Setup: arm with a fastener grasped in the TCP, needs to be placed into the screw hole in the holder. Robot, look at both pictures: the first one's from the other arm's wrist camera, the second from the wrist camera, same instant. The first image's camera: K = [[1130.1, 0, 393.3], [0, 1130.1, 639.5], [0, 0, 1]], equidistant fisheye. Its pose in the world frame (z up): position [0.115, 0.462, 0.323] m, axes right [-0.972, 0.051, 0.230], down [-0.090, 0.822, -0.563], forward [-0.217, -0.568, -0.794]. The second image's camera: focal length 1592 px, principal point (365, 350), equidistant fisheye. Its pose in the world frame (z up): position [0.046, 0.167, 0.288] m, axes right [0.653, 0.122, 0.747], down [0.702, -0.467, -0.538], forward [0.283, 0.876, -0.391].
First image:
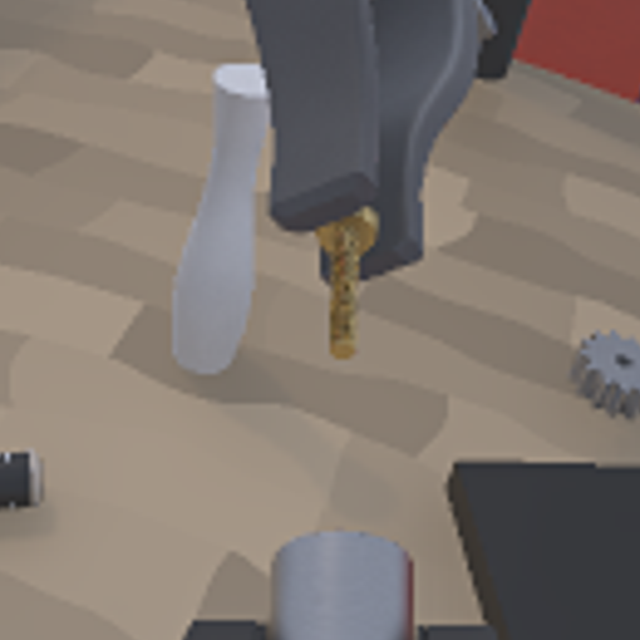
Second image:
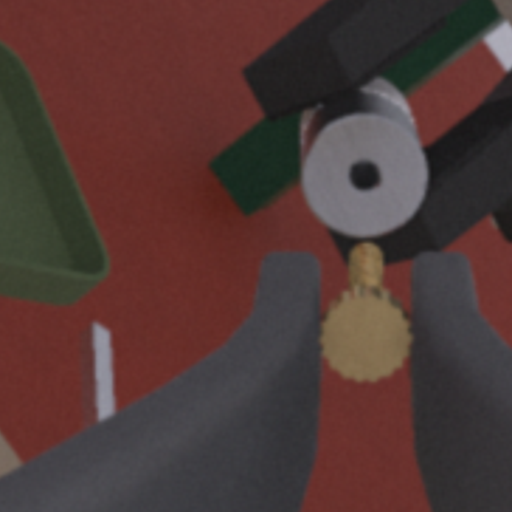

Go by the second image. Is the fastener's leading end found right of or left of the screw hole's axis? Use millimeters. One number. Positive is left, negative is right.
1.1
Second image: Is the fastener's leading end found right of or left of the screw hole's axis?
Left
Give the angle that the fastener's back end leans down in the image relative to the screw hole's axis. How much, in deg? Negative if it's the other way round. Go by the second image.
1
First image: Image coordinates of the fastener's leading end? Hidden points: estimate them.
(342, 351)
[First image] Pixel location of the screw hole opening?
(342, 562)
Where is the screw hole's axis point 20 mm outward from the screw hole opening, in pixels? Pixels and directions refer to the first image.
(345, 429)
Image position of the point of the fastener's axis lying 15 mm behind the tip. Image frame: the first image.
(344, 276)
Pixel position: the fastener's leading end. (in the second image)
(365, 258)
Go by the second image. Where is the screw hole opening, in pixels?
(364, 177)
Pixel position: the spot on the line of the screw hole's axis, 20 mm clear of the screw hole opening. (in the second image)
(370, 214)
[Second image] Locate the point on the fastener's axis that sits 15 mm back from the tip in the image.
(365, 300)
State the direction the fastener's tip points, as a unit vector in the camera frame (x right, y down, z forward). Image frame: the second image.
[0.00, -0.36, 0.93]
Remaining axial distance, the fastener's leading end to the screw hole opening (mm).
34.6 mm
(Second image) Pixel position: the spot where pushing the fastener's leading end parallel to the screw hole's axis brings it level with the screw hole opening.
(356, 186)
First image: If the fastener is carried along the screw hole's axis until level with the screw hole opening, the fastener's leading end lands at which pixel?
(337, 567)
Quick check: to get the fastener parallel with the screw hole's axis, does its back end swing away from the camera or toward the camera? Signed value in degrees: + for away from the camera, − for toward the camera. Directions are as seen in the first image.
-2
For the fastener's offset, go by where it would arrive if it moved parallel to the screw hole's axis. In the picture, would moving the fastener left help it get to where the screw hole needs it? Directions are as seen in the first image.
No
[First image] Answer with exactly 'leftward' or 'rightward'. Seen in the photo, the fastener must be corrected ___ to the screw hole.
rightward
